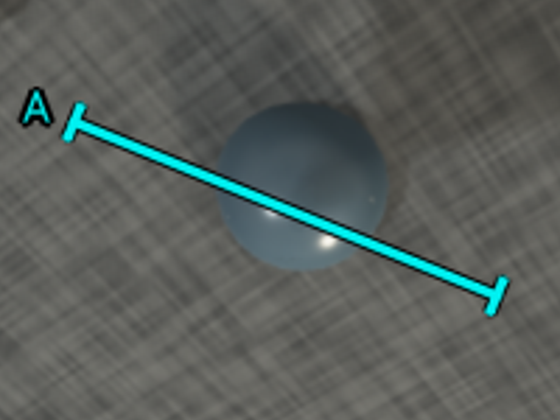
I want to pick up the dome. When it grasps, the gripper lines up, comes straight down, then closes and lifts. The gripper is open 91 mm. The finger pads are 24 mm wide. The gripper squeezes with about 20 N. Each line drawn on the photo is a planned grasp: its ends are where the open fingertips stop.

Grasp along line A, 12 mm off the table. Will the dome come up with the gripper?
No
